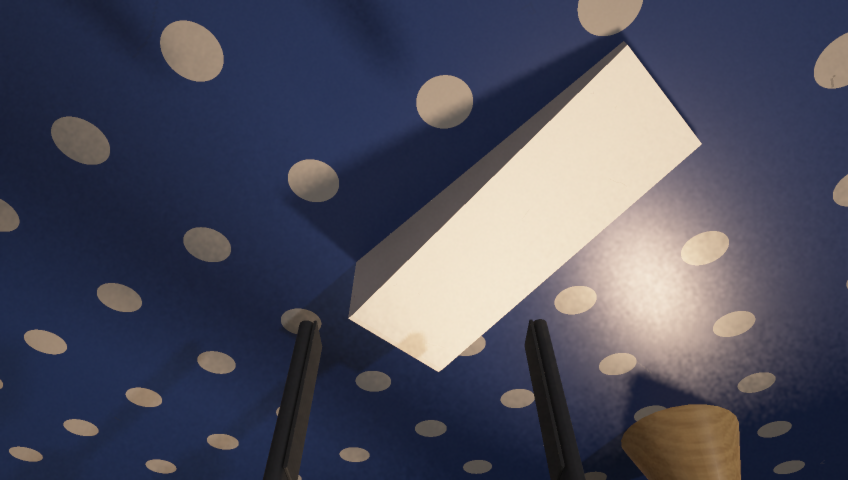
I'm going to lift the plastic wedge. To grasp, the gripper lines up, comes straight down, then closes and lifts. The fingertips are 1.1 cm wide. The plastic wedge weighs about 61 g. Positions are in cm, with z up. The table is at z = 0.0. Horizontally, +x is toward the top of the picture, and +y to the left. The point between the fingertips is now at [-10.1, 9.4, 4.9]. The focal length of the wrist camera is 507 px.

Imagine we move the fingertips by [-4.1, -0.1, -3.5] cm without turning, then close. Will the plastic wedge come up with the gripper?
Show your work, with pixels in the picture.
Open fingertips: [352, 332] and [500, 331]
Their height above the table: 1.5 cm
Way in: clear.
The fingers overlap it by 1.2 cm from their tips.
They meet a corner or a slope.
That's too steep for friction to hold.
Answer: No

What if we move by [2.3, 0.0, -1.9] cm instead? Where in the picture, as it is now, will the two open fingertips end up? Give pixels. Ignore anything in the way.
[319, 217] and [526, 216]

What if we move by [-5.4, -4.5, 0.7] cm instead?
[480, 460] and [650, 459]
